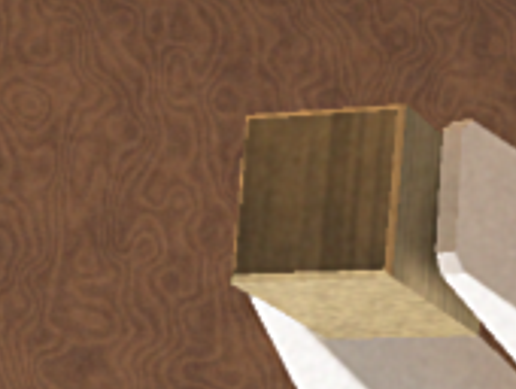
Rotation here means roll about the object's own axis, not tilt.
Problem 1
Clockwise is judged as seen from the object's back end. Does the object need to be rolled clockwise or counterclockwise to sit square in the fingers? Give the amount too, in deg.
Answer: Clockwise, 5°
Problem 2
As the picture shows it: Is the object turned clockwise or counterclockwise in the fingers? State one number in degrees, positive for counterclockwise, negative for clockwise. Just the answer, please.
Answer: -5
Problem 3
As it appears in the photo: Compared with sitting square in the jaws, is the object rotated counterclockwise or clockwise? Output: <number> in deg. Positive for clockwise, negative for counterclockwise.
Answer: 5
